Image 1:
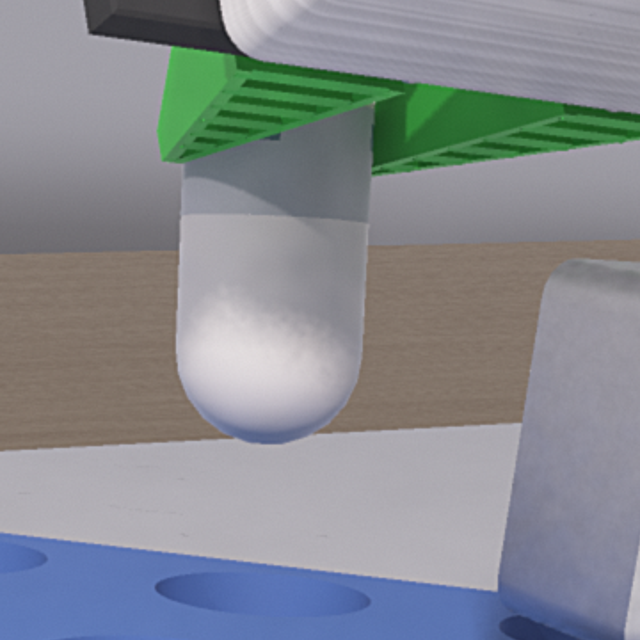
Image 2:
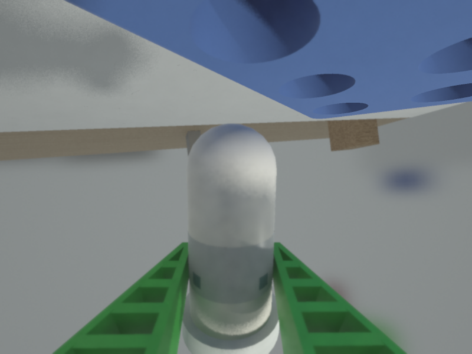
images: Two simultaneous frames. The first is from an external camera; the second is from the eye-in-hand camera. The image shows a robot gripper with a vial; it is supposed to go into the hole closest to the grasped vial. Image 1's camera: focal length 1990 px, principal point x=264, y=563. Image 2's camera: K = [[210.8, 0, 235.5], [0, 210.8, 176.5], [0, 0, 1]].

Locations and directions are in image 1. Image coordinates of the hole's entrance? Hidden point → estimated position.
x=262, y=593

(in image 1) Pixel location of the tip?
x=264, y=443

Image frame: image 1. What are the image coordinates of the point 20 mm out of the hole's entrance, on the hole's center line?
x=272, y=453

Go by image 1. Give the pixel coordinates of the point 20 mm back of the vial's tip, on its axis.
x=271, y=304

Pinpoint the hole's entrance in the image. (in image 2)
x=253, y=34

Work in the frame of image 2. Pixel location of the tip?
x=232, y=124

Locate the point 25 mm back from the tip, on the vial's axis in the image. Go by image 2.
x=231, y=206

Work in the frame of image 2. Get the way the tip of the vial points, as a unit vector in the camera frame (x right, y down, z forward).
[0.01, -0.99, -0.14]

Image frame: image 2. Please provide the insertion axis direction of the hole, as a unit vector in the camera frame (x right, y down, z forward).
[-0.01, -1.00, -0.08]

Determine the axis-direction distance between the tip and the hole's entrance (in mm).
20.1

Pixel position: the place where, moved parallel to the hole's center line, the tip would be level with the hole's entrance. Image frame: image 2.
x=231, y=53

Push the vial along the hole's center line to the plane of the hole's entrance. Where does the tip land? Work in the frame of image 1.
x=255, y=578

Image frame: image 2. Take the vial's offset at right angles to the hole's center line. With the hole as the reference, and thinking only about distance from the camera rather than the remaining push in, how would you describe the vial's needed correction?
Closer to the camera

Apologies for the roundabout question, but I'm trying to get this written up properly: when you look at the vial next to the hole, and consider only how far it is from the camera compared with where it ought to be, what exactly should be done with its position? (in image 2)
Move it closer to the camera

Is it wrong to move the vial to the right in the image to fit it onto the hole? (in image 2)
No

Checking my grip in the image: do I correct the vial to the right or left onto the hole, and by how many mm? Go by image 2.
Right, 5.8 mm

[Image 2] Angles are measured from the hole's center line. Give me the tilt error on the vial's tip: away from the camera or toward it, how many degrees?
Toward the camera, 3.6°

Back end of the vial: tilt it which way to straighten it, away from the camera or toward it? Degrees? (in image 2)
Toward the camera, 3.6°
